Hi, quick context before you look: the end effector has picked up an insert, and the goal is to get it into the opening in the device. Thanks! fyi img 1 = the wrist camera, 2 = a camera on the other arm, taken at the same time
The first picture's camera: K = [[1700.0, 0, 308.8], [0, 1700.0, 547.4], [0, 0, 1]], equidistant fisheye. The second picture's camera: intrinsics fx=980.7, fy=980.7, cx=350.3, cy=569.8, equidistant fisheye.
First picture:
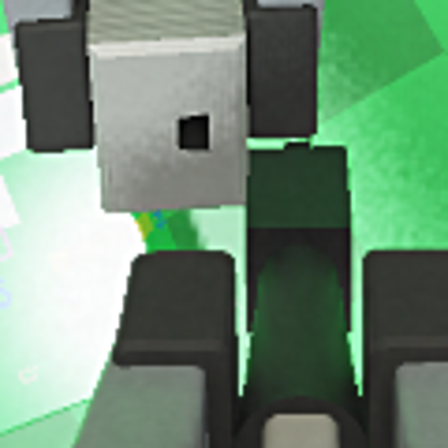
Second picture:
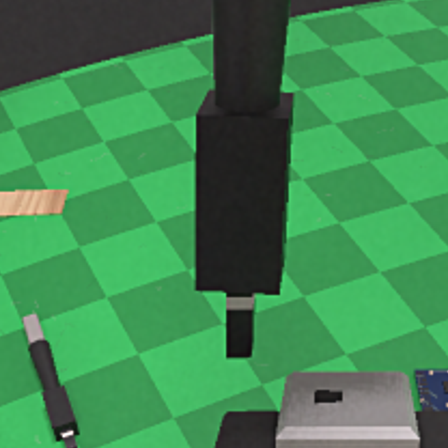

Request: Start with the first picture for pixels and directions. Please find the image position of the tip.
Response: (297, 158)
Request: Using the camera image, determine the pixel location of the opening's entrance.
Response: (193, 133)
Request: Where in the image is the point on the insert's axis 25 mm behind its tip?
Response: (299, 266)
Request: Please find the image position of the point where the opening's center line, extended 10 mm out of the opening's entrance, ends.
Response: (197, 192)
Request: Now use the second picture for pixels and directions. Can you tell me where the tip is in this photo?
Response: (240, 350)
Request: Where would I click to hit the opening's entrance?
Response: (328, 396)
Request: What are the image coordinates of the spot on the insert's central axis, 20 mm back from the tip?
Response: (244, 176)
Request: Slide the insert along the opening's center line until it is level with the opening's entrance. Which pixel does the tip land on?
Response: (242, 397)
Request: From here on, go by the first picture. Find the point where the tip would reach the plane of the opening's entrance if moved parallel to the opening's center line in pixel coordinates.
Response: (292, 126)
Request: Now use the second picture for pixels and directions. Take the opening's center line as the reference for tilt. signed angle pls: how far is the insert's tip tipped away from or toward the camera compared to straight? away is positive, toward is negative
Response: +14°
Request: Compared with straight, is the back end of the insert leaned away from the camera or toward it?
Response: Toward the camera
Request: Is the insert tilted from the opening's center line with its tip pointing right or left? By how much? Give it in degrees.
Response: 4° left
